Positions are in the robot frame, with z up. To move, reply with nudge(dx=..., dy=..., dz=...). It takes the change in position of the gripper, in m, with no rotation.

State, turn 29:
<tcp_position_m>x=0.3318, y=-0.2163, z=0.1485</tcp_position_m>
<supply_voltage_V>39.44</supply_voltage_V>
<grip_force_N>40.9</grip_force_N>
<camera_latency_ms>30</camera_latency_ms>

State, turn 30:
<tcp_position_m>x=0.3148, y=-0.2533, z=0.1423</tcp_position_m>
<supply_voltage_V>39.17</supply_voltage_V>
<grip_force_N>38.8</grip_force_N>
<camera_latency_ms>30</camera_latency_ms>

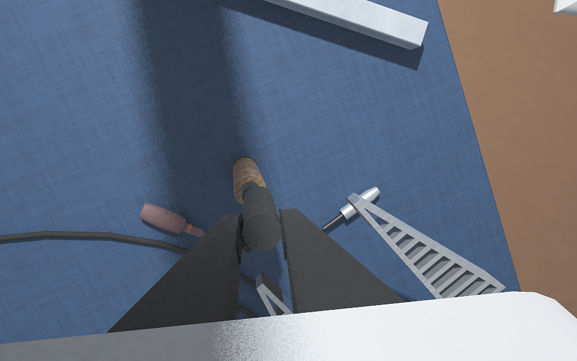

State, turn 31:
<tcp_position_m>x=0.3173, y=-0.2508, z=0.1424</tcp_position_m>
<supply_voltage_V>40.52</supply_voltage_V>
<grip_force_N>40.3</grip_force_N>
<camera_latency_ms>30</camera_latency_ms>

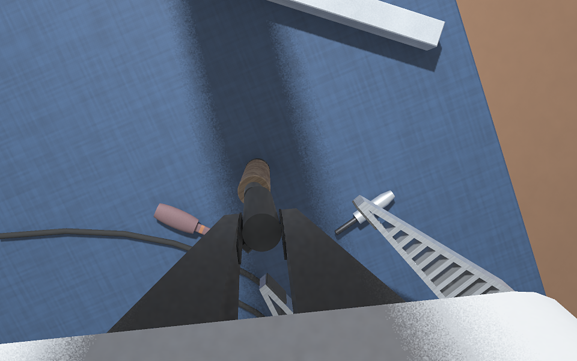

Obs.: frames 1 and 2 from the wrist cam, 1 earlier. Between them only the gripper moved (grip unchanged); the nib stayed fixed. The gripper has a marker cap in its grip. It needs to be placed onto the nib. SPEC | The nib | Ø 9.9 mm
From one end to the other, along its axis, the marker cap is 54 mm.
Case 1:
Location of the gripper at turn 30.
x=0.3148, y=-0.2533, z=0.1423
